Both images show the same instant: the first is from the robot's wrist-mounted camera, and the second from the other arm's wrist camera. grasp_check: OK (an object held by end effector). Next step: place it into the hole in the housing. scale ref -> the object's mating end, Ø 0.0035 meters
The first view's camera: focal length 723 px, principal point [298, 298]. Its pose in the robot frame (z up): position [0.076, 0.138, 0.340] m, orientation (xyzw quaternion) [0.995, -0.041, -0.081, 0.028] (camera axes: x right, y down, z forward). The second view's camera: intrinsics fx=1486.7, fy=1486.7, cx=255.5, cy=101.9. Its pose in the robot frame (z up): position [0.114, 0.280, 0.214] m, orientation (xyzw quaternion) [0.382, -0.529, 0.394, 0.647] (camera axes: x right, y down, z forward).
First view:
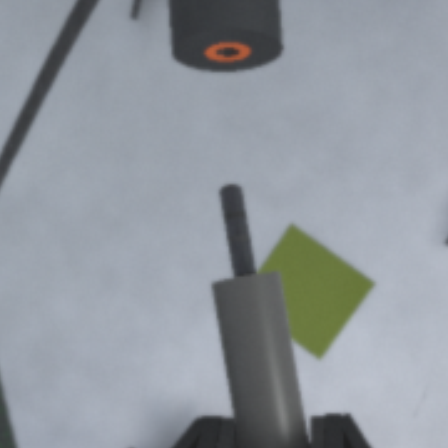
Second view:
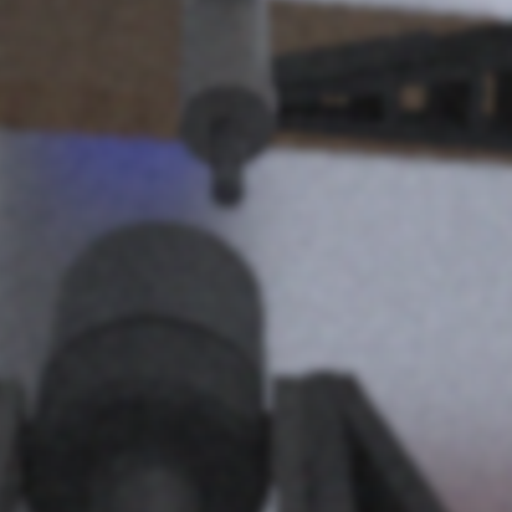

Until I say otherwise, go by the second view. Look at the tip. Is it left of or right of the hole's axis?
Right
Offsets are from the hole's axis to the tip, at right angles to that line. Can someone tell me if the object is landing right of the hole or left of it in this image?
It's landing right of it.
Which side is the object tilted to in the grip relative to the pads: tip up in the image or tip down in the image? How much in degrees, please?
9° down
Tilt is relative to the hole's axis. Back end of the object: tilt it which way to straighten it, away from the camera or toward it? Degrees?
Away from the camera, 6°
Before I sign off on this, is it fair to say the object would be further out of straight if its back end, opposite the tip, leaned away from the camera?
No
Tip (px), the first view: [229, 186]
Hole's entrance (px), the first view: [227, 52]
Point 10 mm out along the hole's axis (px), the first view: [232, 114]
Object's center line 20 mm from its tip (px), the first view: [252, 317]
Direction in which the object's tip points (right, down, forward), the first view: [-0.17, -0.98, 0.03]
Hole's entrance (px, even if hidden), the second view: [160, 313]
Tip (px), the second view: [227, 197]
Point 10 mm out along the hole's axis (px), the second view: [165, 255]
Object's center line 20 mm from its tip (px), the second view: [226, 100]
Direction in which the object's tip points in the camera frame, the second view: [0.02, 0.48, -0.88]
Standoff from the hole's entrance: 22.5 mm
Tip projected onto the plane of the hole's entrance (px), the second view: [227, 317]
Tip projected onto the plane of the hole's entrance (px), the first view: [219, 38]
